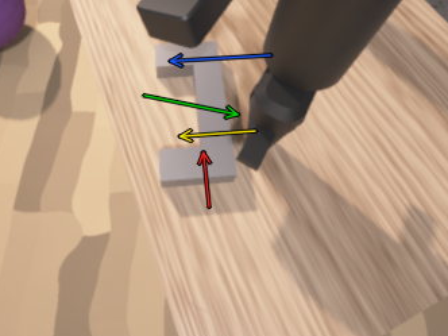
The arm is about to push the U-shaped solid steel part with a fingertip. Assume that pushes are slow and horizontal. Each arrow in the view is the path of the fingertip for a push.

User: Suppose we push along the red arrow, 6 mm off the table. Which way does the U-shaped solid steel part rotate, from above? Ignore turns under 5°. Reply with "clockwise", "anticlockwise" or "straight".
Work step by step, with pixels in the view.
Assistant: The push goes from (209, 207) to (203, 152).
In the view, it goes mostly up.
The center of mass is at (198, 107).
The push's line passes through the center of mass.
Pushing up, through the center of mass, slides it with almost no turn.
Answer: straight
